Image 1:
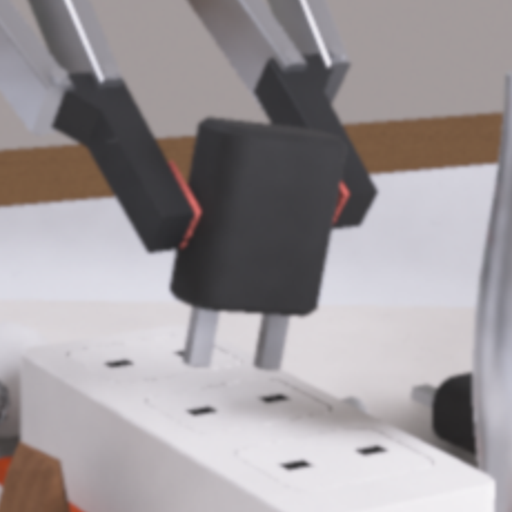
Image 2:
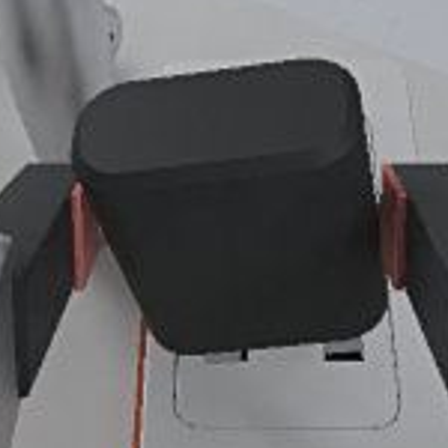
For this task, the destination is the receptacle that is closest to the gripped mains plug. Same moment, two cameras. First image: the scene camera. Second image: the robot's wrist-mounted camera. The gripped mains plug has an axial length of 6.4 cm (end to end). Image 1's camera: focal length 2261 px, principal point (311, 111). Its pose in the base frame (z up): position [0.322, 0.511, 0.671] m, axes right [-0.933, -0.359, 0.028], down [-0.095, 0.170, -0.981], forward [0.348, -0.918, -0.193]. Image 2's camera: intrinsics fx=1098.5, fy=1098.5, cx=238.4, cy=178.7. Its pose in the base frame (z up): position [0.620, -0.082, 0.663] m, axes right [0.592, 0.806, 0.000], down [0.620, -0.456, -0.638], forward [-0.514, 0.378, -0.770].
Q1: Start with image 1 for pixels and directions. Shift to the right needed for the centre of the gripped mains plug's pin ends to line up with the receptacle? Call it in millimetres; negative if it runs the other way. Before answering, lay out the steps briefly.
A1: Tip at (231, 367), receptacle at (238, 404)
Gap along the axis ≈ 8.6 mm
Pushed straight in, it lands at (230, 398)
Its miss has a component of 7.7 px to the left
Scale that way ≈ 3.82 px/mm
Offset = 7.7 / 3.82 = 2.0 mm
Answer: +2.0
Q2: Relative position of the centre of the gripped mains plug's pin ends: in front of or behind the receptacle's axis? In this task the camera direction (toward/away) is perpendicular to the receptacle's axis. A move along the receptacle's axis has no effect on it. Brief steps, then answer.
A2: Image 1: tip at (231, 367), receptacle at (238, 404)
Image 2: tip at (283, 349), receptacle at (285, 349)
Let g be the gap along the axis, d the offset away from image 1's camera, and s the offset to the right in image 1
s ≈ -2.0 mm
In image 1 it looks 9.7 mm out along the axis: 0.95 g + 0.32 d = 9.7
In image 2 it looks 0.0 mm out along the axis: 0.51 g - 0.77 d + 0.38 s = 0.0
Solving: g = 8.6 mm, d = 4.7 mm
Answer: Behind
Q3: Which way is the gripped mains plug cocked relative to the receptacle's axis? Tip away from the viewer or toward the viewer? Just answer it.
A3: Toward
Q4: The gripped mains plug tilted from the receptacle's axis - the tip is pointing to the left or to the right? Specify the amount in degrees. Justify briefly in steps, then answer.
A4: Tip at (231, 367)
50 mm back along its center line: (265, 180)
If it were straight, that would be at (235, 181)
The difference has a component of 29.6 px to the right
At about 3.86 px/mm, that's 29.6 / 3.86 = 7.7 mm
Its back end leans asin(7.7 / 50) = 9° that way, so its tip points to the left
Answer: Left, 9 deg
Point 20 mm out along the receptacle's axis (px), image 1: (240, 330)
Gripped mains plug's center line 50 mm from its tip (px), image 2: (230, 177)
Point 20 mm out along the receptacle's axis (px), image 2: (289, 290)
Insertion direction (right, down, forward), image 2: [0.00, 0.64, 0.77]
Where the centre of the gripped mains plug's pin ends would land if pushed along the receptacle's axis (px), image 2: (282, 373)
